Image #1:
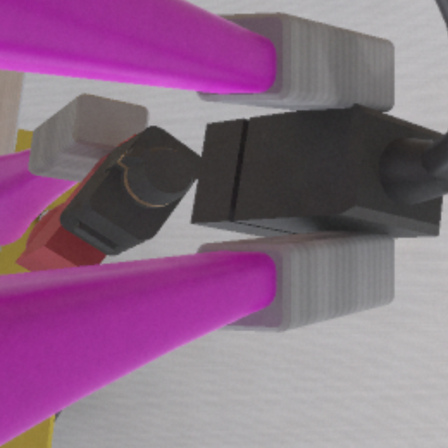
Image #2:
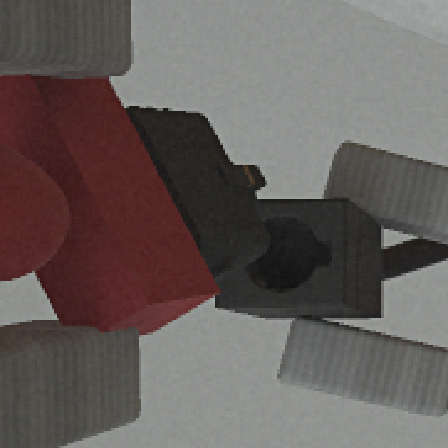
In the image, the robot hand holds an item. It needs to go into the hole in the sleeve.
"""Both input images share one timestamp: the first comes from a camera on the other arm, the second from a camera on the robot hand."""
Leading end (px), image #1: (169, 171)
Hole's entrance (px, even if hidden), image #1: (249, 185)
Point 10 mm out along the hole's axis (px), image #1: (194, 190)
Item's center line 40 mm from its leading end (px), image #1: (50, 237)
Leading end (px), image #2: (227, 199)
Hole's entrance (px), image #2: (281, 252)
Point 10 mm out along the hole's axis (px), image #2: (256, 242)
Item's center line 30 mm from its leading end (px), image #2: (26, 206)
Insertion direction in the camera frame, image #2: [0.02, 0.15, 0.99]
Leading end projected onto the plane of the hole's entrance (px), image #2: (272, 222)
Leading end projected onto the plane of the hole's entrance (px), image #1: (261, 161)

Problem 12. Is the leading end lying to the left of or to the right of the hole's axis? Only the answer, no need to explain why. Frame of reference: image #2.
Left

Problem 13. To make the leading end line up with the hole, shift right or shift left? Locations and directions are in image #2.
Right

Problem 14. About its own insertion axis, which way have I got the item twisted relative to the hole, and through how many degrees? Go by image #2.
Counterclockwise, through 28 degrees.

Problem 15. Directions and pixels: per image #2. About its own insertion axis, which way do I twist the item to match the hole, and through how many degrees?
Clockwise, through 28 degrees.

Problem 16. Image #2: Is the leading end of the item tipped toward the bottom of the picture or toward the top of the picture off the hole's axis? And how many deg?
Up, 8 degrees

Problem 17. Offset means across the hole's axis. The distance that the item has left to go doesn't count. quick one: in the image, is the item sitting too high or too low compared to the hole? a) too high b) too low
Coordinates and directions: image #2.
a

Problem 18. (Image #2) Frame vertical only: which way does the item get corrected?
Toward the bottom

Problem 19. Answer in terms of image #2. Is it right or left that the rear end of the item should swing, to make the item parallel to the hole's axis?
Right

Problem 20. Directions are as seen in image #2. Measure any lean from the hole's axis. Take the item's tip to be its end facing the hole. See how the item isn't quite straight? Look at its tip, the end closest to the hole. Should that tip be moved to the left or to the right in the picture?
Left

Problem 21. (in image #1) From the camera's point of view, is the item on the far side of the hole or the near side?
The far side

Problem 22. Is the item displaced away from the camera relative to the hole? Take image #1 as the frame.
Yes

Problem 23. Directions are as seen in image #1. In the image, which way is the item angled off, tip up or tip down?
Tip up
